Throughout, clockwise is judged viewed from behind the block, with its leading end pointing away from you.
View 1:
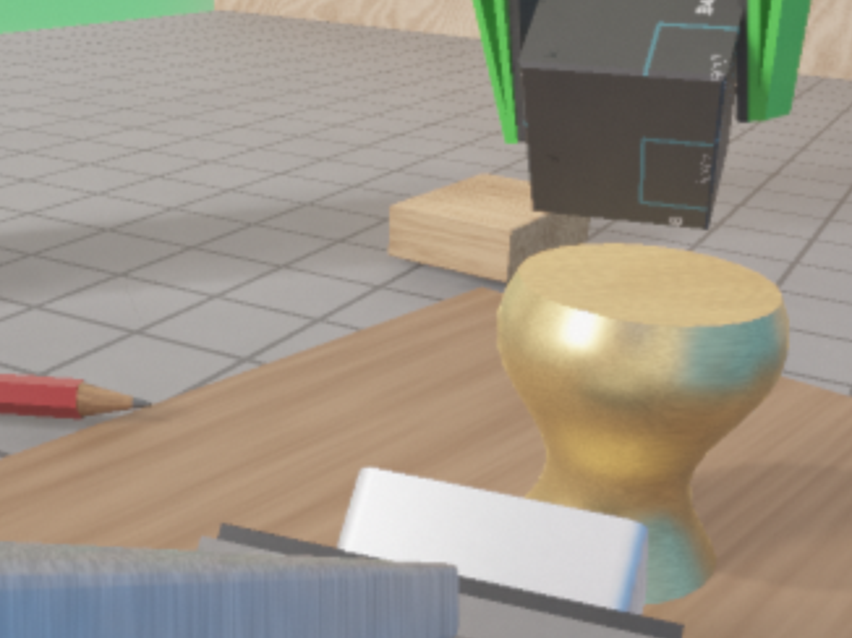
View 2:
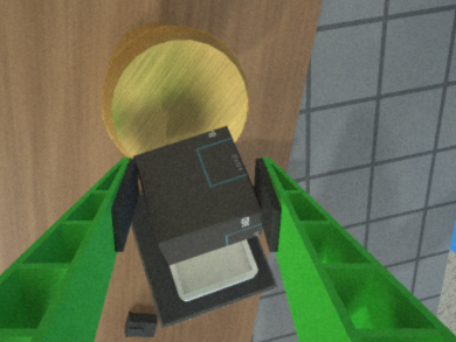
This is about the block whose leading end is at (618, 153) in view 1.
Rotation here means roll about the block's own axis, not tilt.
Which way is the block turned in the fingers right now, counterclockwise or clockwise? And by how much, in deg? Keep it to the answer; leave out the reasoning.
18° counterclockwise

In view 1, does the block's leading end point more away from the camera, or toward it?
toward
